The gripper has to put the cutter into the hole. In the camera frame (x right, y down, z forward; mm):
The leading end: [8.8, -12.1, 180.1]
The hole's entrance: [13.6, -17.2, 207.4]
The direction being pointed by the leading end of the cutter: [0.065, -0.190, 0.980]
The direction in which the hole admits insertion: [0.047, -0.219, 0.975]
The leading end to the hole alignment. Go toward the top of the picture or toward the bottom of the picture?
Down
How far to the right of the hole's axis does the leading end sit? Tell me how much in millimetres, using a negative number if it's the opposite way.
-3.4
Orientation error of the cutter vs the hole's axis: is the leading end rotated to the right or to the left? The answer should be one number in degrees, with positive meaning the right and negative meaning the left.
1
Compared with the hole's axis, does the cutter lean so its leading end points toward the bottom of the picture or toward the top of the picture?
Down
